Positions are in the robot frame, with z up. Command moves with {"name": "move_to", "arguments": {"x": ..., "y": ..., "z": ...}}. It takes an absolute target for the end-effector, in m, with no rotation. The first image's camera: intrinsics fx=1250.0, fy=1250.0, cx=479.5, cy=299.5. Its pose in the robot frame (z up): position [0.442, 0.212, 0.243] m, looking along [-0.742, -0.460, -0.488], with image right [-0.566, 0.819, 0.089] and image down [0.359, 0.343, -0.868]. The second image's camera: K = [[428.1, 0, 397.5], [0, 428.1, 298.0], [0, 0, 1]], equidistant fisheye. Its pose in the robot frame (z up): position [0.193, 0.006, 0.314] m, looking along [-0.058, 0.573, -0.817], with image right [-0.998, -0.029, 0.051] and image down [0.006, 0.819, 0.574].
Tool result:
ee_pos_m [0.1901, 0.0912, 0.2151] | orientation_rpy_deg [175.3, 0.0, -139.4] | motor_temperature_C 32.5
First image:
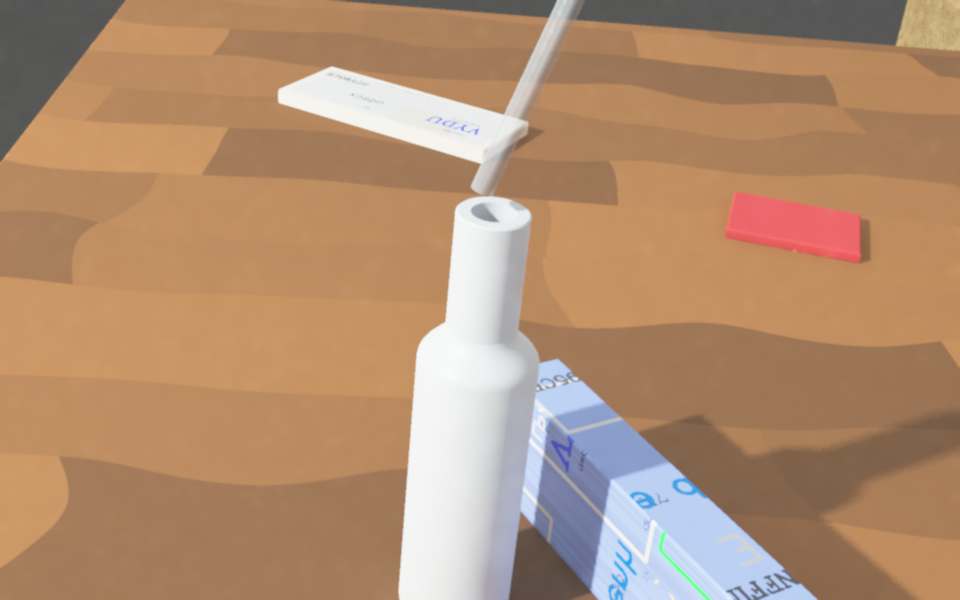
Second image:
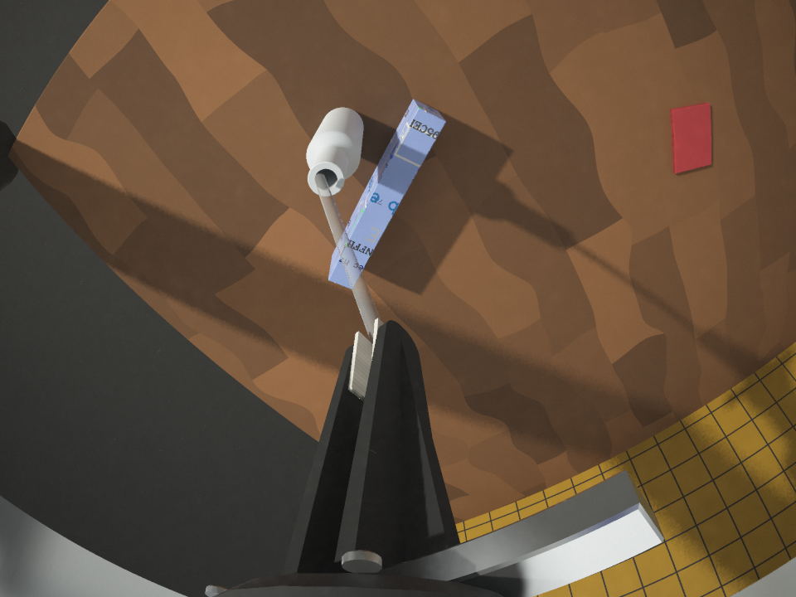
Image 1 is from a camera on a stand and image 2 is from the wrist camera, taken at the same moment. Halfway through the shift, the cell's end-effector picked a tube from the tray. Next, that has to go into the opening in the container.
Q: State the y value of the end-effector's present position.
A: 0.0912

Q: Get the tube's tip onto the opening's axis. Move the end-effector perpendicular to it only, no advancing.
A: {"name": "move_to", "arguments": {"x": 0.1877, "y": 0.0937, "z": 0.2151}}

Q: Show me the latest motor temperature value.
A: 32.5 C

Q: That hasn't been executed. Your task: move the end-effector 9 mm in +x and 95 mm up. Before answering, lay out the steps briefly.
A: Now at [0.1901, 0.0912, 0.2151]
Move by [0.0090, 0.0000, 0.0950]
x: 0.1901 + 0.0090 = 0.1991
y: 0.0912 + 0.0000 = 0.0912
z: 0.2151 + 0.0950 = 0.3101
=> {"name": "move_to", "arguments": {"x": 0.1991, "y": 0.0912, "z": 0.3101}}
